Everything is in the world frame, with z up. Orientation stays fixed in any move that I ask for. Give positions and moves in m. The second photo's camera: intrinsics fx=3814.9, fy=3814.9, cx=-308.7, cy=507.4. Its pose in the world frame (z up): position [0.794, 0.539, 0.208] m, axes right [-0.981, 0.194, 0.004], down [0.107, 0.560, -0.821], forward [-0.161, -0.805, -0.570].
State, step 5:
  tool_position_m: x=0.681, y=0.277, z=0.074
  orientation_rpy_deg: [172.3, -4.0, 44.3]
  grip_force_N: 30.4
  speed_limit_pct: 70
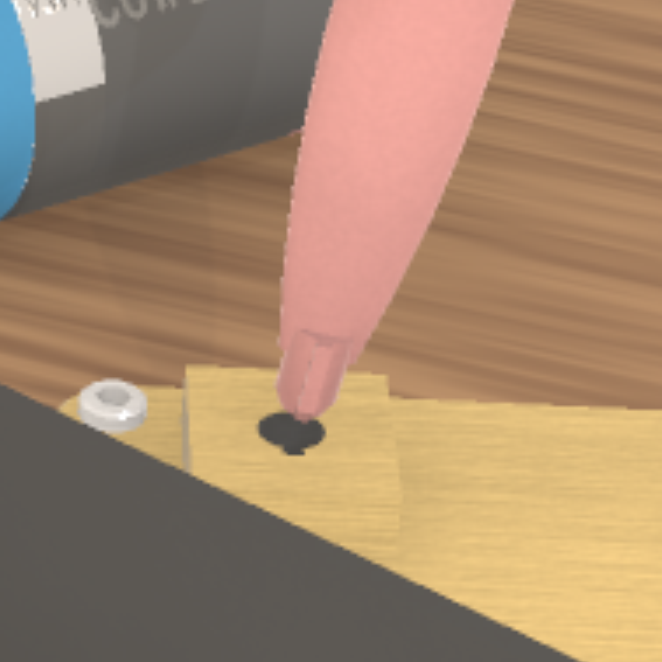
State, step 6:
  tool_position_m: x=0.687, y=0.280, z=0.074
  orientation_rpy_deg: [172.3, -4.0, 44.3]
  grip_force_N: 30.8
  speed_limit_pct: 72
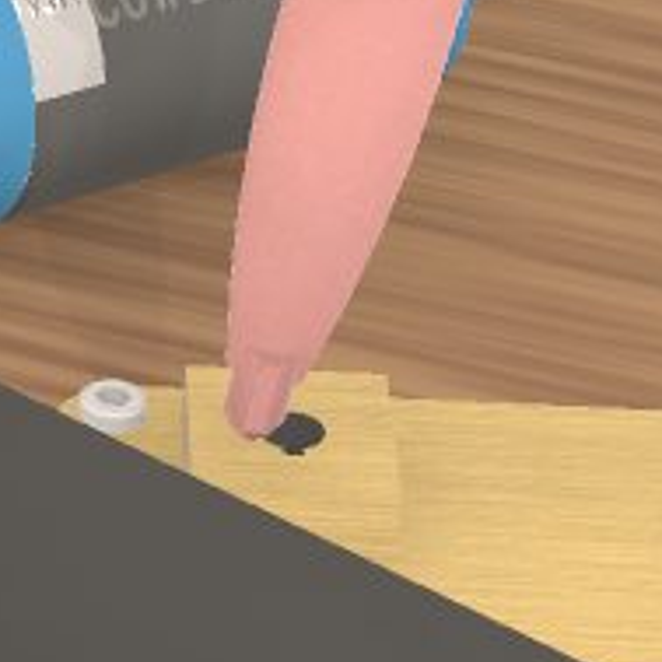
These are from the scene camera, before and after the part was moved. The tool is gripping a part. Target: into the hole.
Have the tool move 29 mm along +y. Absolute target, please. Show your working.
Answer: Now at x=0.687, y=0.280, z=0.074
Move by x=0.000, y=0.029, z=0.000
x: 0.687 + 0.000 = 0.687
y: 0.280 + 0.029 = 0.309
z: 0.074 + 0.000 = 0.074
Final answer: x=0.687, y=0.309, z=0.074
